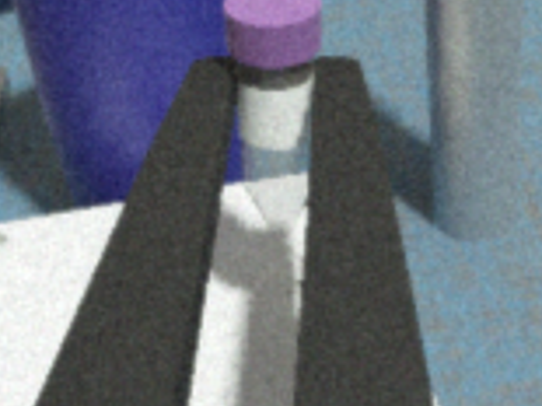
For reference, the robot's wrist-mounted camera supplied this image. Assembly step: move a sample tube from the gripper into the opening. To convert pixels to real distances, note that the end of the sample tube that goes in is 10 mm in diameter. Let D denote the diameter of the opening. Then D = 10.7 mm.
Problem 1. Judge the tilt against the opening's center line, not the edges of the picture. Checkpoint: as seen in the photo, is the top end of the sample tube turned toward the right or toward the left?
right
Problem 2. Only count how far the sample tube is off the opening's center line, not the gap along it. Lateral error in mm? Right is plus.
-5 mm
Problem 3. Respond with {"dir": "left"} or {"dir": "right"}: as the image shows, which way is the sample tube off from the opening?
{"dir": "left"}
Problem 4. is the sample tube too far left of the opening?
yes
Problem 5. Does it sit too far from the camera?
No.
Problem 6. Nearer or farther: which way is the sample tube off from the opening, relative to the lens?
Nearer
